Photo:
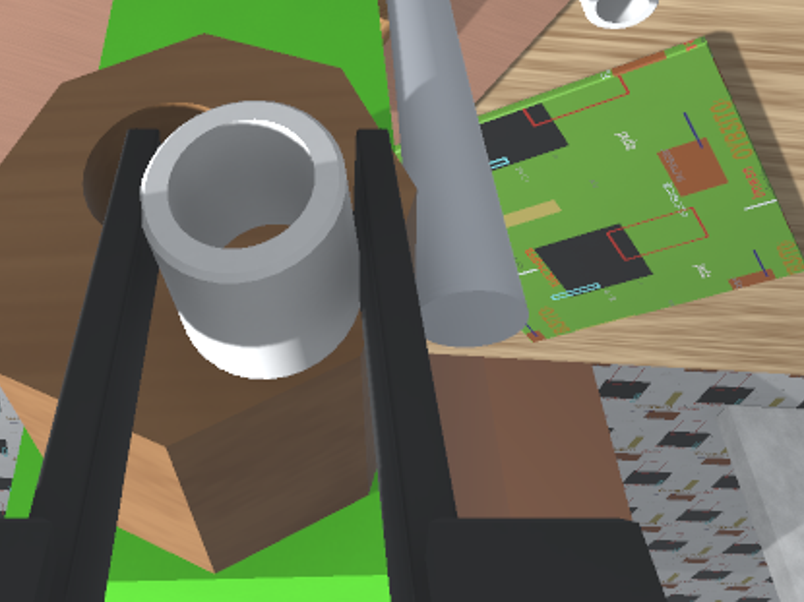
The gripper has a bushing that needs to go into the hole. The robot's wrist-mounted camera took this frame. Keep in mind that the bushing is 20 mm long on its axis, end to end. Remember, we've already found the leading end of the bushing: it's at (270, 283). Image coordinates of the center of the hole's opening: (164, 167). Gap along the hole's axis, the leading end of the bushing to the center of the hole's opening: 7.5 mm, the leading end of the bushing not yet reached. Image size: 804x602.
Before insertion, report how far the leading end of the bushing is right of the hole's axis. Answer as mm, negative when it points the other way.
9.8

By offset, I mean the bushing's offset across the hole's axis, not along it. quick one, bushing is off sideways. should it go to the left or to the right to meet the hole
to the left

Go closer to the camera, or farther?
Farther.

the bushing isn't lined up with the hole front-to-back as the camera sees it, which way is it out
forward, toward the camera

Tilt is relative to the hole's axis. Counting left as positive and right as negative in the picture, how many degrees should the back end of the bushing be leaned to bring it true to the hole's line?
-3°

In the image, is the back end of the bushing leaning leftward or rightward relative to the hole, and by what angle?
Leftward, 3°

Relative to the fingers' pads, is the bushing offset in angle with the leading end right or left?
Right
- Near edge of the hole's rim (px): (178, 238)
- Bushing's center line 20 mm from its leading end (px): (241, 182)
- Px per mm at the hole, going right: 7.2
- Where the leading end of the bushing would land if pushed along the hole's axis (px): (276, 315)
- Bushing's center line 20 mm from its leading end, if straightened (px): (253, 181)
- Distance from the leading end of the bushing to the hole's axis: 27.2 mm
